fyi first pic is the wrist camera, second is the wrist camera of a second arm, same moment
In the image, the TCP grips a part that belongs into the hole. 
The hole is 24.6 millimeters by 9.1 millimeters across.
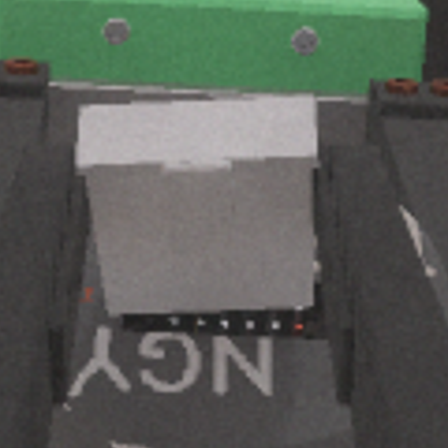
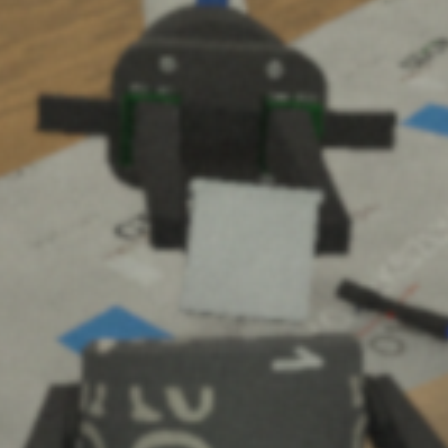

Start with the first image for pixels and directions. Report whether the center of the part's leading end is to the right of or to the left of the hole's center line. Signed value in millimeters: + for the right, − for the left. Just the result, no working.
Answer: -2.1
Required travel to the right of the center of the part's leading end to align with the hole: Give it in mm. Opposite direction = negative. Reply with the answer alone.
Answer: +2.1
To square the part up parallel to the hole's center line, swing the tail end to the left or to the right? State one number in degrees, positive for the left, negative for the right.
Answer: -7.5
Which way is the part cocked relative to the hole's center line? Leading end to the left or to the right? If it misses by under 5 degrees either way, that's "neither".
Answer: right
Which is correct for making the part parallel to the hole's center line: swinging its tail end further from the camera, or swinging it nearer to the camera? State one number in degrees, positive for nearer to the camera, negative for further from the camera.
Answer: -1.6
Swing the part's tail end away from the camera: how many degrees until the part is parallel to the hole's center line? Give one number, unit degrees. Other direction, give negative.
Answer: +1.6
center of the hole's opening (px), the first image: [226, 305]
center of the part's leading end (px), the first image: [211, 284]
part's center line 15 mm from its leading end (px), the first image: [203, 199]
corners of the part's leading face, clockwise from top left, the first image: [110, 260], [311, 252], [314, 308], [108, 316]
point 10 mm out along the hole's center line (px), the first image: [233, 250]
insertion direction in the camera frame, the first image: [-0.07, 0.72, 0.69]
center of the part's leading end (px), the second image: [241, 318]
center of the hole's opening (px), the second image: [230, 338]
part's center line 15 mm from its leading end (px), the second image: [249, 243]
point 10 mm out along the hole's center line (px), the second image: [229, 287]
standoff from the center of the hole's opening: 3.9 mm
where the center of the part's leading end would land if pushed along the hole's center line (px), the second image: [241, 337]
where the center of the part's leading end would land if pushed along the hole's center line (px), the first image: [208, 305]
